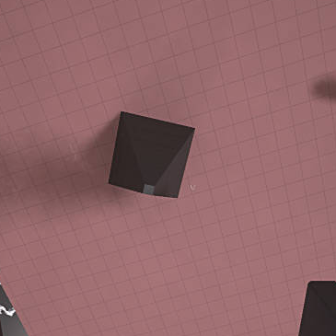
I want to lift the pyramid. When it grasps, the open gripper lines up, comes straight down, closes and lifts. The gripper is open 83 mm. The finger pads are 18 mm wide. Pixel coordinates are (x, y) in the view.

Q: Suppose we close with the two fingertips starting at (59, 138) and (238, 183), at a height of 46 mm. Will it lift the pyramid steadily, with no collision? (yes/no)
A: yes
